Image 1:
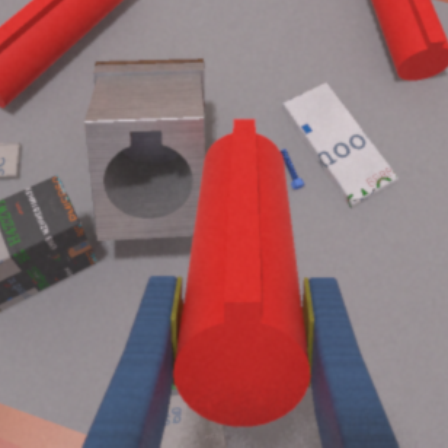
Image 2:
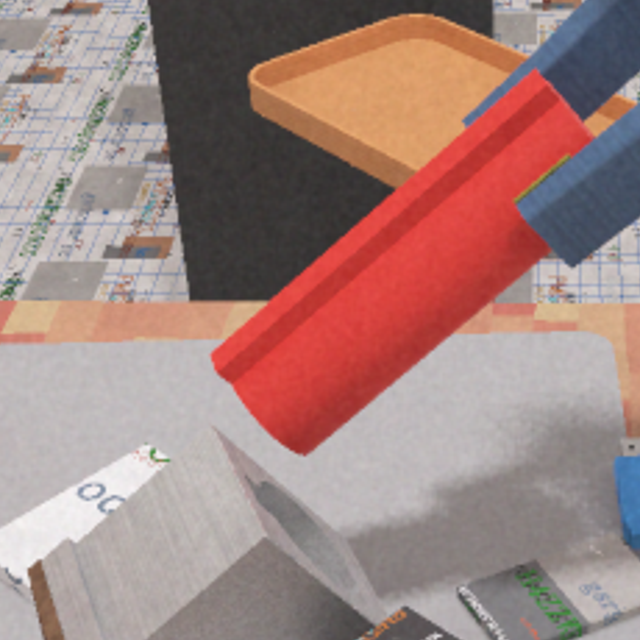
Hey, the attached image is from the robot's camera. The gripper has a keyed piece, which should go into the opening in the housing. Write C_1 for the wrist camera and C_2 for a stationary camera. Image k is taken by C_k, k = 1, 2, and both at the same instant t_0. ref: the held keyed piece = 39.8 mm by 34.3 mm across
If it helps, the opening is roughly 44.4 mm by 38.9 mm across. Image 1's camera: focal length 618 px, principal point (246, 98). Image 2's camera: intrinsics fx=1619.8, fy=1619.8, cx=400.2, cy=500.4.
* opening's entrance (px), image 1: (148, 181)
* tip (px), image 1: (244, 168)
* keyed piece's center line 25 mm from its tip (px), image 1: (243, 198)
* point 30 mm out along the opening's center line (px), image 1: (145, 222)
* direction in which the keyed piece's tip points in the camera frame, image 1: [0.00, -0.35, 0.94]
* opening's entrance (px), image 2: (309, 537)
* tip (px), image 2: (268, 406)
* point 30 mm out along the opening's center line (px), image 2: (395, 463)
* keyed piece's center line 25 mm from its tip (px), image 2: (335, 349)
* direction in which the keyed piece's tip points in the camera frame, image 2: [-0.75, 0.61, 0.26]
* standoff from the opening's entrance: 10.3 mm
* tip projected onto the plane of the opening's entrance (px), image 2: (240, 431)
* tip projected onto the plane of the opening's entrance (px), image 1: (241, 156)
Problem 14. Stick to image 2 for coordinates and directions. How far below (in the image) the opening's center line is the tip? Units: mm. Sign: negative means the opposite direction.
-33.7
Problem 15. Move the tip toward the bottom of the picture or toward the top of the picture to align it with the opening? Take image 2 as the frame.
down
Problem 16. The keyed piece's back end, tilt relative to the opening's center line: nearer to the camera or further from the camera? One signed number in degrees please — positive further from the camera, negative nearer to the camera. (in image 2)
-7
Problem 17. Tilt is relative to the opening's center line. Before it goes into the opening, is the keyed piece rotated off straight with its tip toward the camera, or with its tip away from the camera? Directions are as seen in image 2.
It's rotated with its tip away from the camera.
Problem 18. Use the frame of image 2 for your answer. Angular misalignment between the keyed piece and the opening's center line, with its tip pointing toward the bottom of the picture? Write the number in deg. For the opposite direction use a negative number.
-1
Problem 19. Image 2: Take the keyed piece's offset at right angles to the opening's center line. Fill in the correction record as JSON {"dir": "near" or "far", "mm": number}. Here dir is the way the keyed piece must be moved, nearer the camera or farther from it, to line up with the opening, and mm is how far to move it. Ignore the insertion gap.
{"dir": "near", "mm": 25.5}
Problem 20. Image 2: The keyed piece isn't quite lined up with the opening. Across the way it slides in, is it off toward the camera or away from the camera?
away
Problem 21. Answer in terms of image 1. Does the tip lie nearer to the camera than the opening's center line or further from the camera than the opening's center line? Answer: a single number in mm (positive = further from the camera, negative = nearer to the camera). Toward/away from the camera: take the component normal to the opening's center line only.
-9.7
